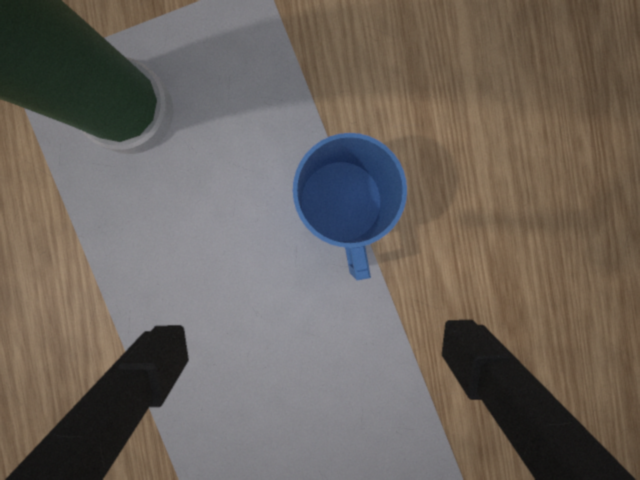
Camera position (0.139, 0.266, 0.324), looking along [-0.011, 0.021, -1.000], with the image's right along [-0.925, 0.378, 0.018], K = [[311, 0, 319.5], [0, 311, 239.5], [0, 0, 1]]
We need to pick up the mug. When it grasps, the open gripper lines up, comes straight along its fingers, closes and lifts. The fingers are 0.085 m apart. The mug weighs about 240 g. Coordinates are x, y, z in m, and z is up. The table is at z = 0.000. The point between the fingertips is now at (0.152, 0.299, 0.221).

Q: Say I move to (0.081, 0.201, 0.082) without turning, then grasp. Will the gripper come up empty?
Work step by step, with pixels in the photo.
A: Open fingertips: (297, 129) and (406, 128)
Their height above the table: 0.082 m
Way in: clear.
The fingers overlap it by 0.005 m from their tips.
They only catch its edge, so the first finger pushes it aside.
Answer: Yes.

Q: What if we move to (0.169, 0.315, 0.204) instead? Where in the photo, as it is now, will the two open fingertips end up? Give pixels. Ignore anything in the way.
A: (181, 381) and (400, 376)

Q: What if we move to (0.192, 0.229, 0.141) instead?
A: (133, 210) and (279, 209)
